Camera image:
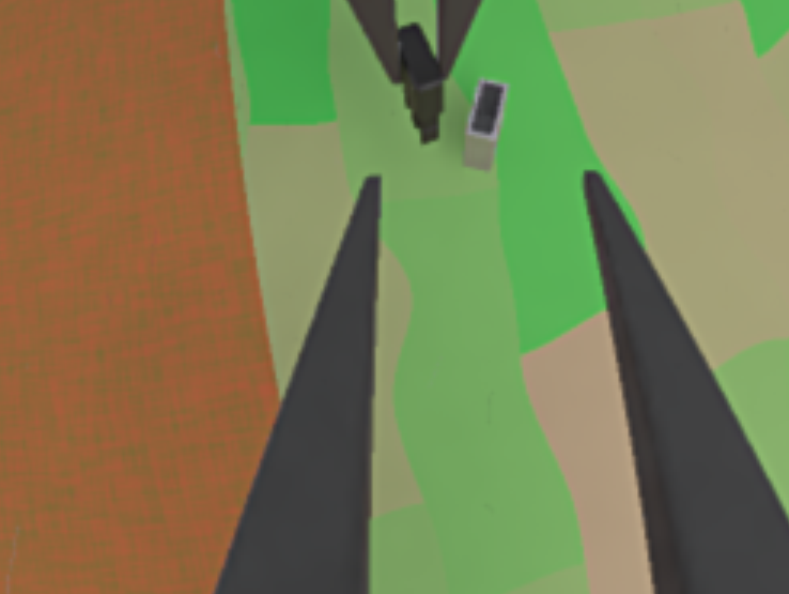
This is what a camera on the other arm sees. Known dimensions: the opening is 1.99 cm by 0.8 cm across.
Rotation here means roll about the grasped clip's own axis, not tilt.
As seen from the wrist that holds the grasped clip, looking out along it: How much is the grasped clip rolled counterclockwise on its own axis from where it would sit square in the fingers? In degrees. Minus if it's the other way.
15.5
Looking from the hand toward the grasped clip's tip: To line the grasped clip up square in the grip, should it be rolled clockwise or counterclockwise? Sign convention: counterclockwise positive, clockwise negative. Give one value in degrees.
-15.5
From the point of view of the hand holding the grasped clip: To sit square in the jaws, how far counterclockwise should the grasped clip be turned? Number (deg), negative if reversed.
-15.5
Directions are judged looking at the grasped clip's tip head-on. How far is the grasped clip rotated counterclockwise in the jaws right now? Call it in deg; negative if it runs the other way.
-15.5
